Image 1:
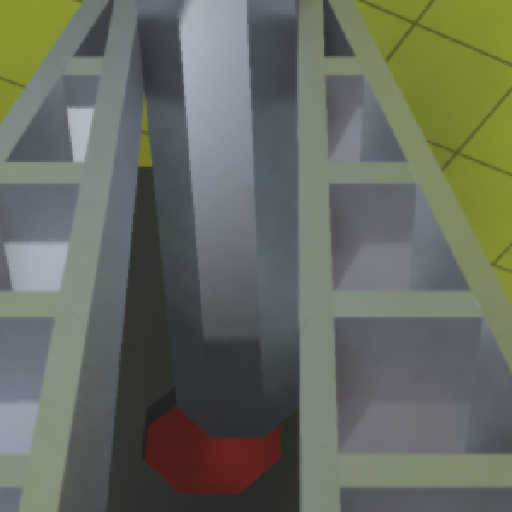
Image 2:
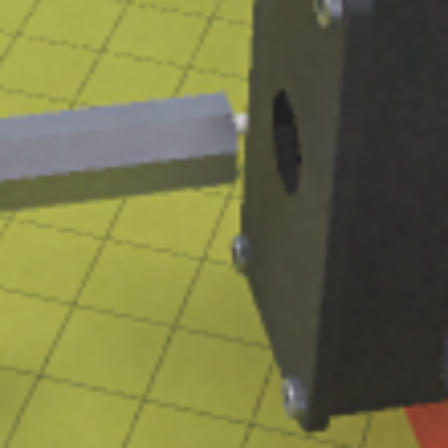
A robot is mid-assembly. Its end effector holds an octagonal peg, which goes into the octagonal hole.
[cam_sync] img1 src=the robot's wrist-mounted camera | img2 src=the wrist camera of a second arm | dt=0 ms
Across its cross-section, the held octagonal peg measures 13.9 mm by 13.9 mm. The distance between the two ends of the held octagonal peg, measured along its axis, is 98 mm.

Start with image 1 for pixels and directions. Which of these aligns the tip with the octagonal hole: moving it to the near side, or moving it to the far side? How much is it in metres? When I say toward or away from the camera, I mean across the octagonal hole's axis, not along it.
0.000 m
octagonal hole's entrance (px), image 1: [212, 433]
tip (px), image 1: [239, 384]
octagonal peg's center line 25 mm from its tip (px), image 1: [231, 236]
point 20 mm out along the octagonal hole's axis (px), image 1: [205, 324]
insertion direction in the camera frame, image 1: [0.01, 0.77, 0.64]
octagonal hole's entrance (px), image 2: [285, 142]
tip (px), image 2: [227, 138]
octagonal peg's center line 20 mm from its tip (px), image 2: [101, 153]
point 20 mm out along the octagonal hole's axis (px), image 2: [159, 157]
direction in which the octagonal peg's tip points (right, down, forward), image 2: [0.98, -0.12, 0.16]
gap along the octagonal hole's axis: 0.008 m
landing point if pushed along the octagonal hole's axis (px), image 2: [280, 132]
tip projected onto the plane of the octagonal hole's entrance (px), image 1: [241, 428]
